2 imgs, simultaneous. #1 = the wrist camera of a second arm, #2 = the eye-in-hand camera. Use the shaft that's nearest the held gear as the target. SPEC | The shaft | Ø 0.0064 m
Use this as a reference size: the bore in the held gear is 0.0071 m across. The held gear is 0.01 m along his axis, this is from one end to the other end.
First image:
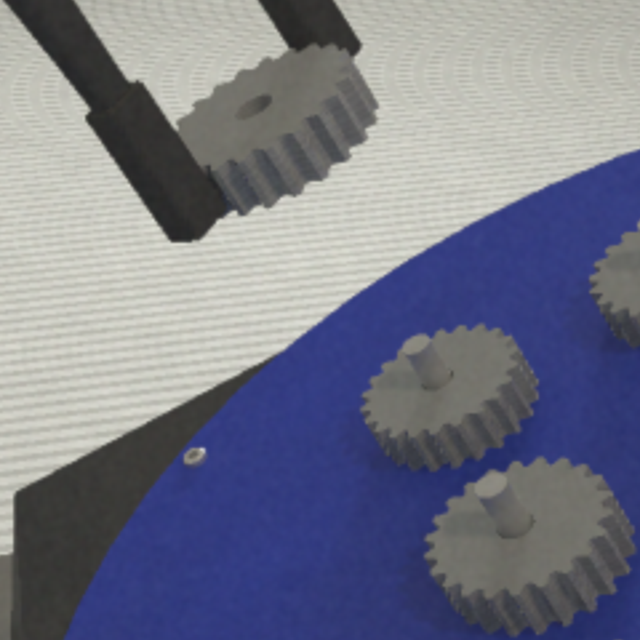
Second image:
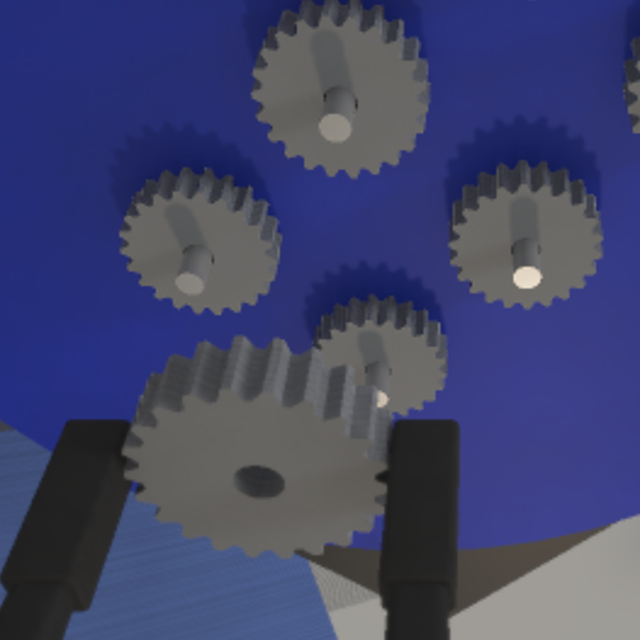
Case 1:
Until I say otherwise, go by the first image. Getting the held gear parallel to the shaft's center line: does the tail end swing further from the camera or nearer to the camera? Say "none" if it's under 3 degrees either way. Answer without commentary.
none
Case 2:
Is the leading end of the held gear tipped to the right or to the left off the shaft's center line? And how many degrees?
0.0 degrees
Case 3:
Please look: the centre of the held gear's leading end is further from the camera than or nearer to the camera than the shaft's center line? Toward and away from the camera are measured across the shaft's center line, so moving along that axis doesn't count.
Nearer
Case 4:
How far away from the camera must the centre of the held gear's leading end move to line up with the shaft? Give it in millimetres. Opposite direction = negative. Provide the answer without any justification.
2.0
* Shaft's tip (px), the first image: (490,485)
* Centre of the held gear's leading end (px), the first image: (281,151)
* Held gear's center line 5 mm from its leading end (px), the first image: (267,129)
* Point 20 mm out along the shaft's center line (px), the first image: (440,406)
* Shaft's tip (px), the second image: (335,128)
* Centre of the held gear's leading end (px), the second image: (269,430)
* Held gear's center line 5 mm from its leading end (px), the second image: (264,456)
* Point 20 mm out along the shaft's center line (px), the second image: (323,184)
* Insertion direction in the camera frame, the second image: [0.00, -0.73, 0.68]
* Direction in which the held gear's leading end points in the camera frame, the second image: [0.00, -0.73, 0.68]
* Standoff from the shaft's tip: 80.9 mm
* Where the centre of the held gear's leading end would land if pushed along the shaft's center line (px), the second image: (330,135)
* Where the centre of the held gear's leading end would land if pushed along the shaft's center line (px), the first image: (495,490)
